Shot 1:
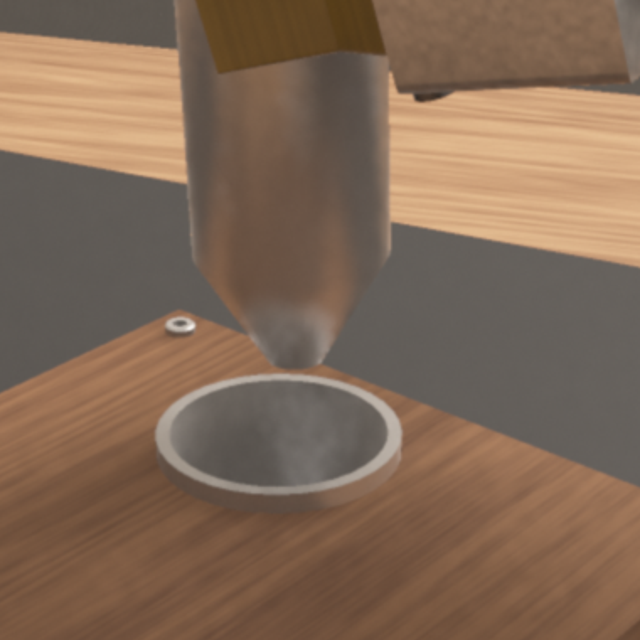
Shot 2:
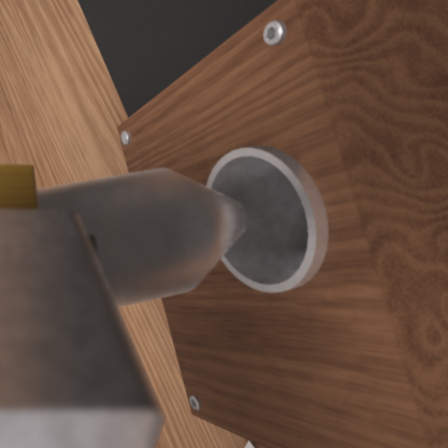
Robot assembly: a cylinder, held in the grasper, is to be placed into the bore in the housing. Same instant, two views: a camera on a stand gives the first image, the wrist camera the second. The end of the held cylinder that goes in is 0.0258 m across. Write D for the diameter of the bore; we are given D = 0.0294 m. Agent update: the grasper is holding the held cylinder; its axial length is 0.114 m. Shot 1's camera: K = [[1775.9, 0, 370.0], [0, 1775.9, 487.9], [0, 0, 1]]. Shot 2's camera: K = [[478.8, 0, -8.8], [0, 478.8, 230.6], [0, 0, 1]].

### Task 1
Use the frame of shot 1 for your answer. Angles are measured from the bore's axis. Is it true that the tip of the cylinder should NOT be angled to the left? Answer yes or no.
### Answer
no
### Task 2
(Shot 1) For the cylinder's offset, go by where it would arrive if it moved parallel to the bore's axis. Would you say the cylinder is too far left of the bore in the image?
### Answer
No
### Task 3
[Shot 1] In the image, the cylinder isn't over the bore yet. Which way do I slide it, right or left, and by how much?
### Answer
Left, 2.3 mm
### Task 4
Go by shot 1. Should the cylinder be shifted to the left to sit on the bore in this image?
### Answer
Yes
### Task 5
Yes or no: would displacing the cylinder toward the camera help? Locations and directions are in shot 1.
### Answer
Yes
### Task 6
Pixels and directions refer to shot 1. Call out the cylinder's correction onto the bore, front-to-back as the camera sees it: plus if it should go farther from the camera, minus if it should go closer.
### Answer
-5.3 mm
